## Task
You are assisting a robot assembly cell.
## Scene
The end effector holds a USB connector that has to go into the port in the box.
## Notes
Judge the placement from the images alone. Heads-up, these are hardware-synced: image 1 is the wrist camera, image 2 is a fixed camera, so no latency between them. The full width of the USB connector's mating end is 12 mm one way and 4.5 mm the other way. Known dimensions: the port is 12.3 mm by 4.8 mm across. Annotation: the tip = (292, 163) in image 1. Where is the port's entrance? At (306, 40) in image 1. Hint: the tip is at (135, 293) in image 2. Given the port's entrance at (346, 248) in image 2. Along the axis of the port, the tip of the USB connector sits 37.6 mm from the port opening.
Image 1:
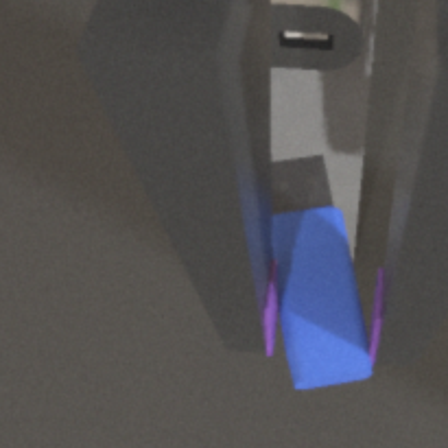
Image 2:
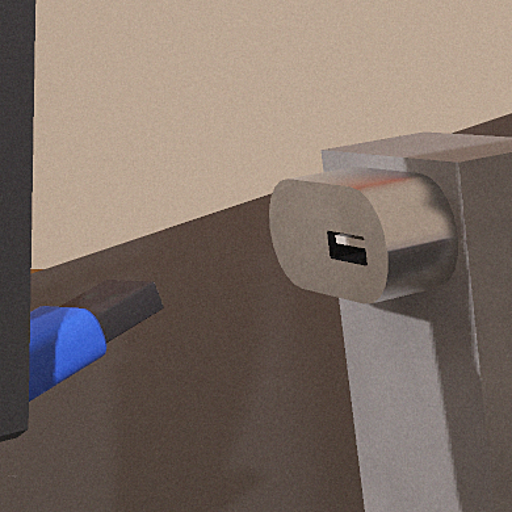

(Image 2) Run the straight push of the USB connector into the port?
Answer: No. Tilt the USB connector's back end 16° toward the top of the picture and 13° further from the camera, pivoting on its tip. Shift the USB connector 1 mm further from the camera. Then guide it straight in.
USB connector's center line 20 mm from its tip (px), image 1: (310, 256)
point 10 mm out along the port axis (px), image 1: (301, 70)
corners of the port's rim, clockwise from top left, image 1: (278, 31), (333, 34), (333, 50), (279, 47)
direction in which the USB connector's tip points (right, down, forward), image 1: [-0.17, -0.95, 0.27]
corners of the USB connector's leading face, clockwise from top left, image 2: (106, 278), (155, 280), (165, 308), (116, 305)
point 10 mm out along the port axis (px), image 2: (293, 259)
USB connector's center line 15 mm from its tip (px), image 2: (58, 338)
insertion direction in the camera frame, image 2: [0.82, -0.20, 0.53]
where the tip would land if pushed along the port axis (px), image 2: (349, 246)
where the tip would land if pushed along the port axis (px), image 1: (310, 40)

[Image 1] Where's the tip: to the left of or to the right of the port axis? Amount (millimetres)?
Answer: 1 mm right
